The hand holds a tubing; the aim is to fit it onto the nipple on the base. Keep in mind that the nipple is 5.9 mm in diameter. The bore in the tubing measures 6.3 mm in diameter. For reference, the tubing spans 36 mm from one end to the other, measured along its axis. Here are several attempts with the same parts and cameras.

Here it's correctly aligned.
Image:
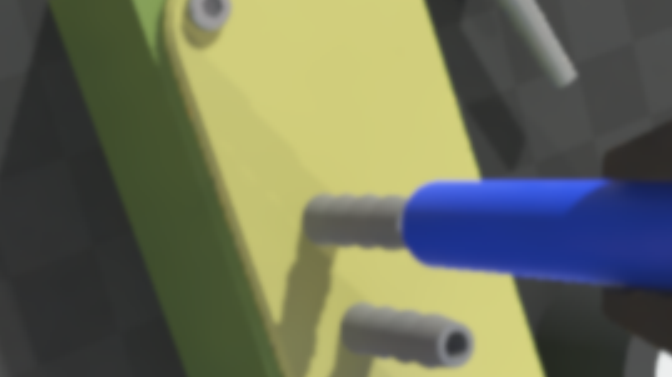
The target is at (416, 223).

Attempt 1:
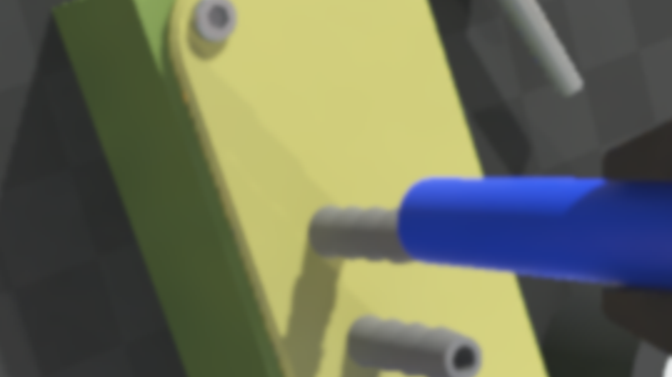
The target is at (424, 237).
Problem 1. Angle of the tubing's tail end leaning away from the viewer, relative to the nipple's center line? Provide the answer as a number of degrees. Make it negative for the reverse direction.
1
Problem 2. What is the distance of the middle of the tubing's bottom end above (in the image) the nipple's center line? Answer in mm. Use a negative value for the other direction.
2
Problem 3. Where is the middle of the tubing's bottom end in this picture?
(430, 220)
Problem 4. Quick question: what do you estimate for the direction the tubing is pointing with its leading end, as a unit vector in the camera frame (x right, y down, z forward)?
[-0.40, -0.04, 0.91]

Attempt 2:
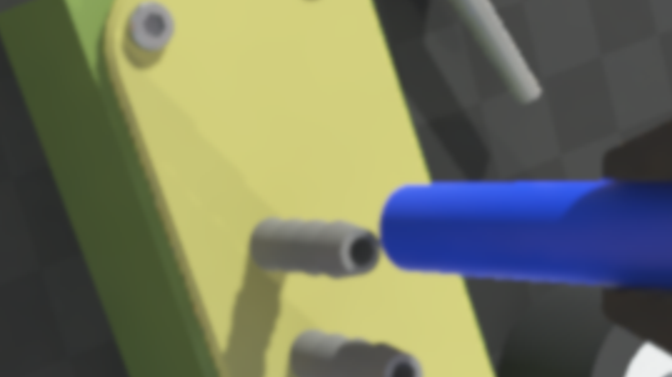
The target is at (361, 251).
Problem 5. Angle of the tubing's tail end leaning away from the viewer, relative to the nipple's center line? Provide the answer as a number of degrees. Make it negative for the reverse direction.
7
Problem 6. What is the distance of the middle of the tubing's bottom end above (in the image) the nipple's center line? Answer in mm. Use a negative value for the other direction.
3
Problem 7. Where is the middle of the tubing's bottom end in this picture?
(409, 228)
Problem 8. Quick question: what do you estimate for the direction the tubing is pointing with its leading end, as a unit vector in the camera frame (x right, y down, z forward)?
[-0.50, -0.01, 0.87]
